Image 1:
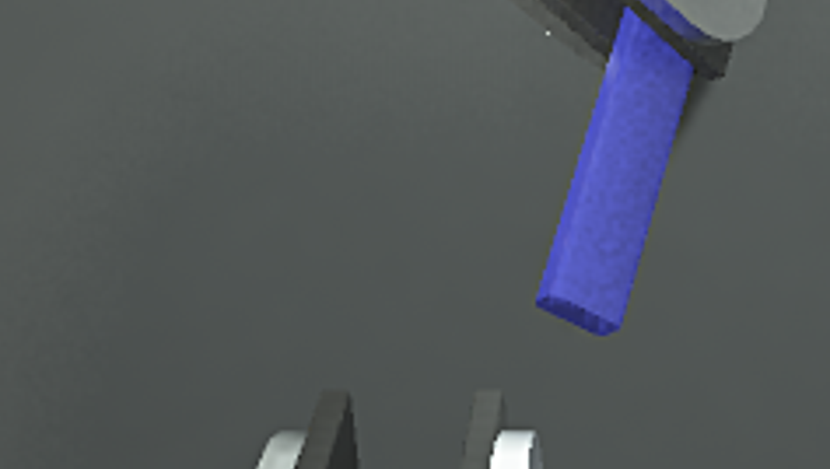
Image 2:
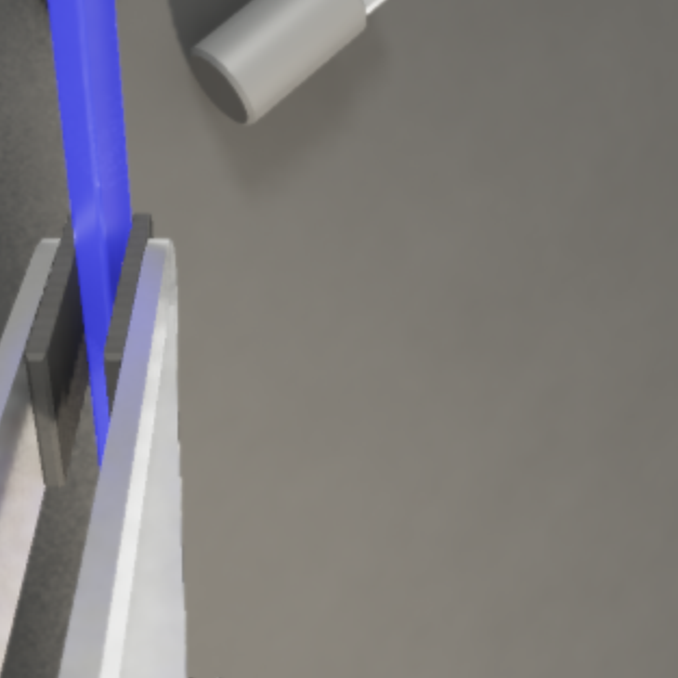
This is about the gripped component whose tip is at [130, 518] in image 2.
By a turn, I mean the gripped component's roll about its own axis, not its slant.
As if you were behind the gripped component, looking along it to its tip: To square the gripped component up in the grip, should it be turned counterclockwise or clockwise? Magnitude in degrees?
18° counterclockwise
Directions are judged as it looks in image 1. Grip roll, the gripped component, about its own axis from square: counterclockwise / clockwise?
counterclockwise
